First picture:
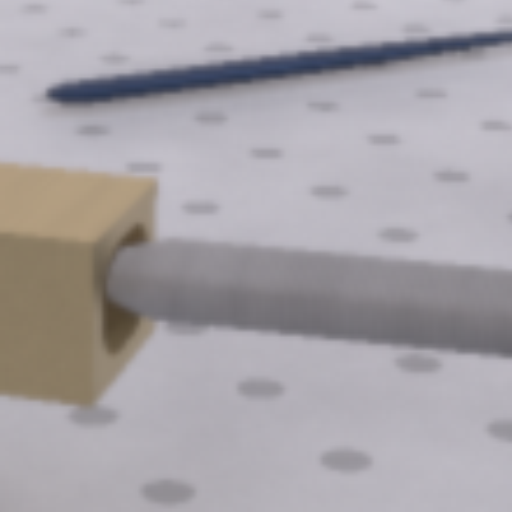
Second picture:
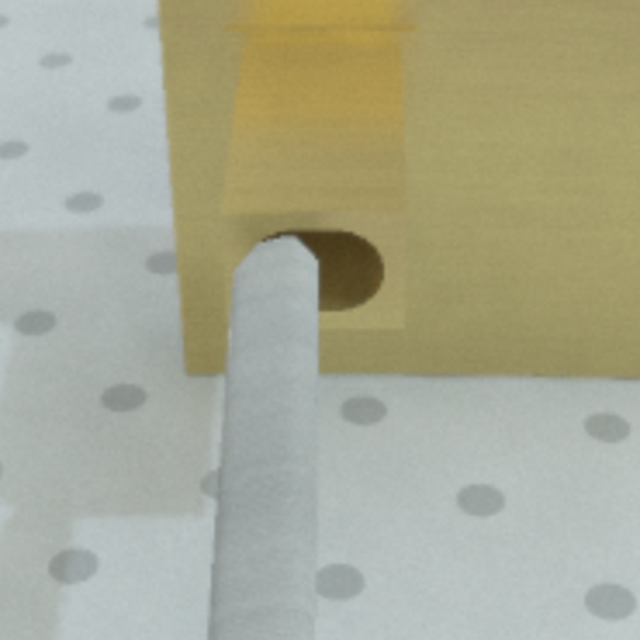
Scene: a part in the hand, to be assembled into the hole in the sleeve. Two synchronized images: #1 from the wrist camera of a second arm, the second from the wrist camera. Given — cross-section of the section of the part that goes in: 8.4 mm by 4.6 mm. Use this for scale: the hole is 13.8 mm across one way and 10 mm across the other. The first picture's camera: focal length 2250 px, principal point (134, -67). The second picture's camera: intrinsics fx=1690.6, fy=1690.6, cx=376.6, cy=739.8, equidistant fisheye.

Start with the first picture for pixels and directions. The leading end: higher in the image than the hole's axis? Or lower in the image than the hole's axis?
higher

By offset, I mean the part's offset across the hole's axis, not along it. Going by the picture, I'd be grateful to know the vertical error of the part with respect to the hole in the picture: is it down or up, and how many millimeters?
Up, 1.1 mm

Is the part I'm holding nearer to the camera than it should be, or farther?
It's nearer than it should be.

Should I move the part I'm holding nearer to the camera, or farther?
I should move it farther.

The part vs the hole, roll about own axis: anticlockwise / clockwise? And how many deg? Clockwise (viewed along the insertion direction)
anticlockwise, 16 degrees
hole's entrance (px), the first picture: (126, 288)
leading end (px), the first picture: (115, 273)
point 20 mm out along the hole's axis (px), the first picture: (357, 316)
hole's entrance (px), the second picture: (315, 271)
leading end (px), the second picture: (277, 250)
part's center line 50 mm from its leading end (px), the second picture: (261, 610)
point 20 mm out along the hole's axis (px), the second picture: (310, 395)
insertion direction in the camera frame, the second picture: [-0.01, -0.77, 0.64]
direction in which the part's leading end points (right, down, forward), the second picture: [-0.02, -0.76, 0.64]
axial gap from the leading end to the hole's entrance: 0.2 mm
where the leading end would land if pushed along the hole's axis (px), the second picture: (277, 249)
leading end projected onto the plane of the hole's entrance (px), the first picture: (113, 273)

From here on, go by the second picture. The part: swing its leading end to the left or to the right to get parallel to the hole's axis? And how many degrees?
right, 1 degree
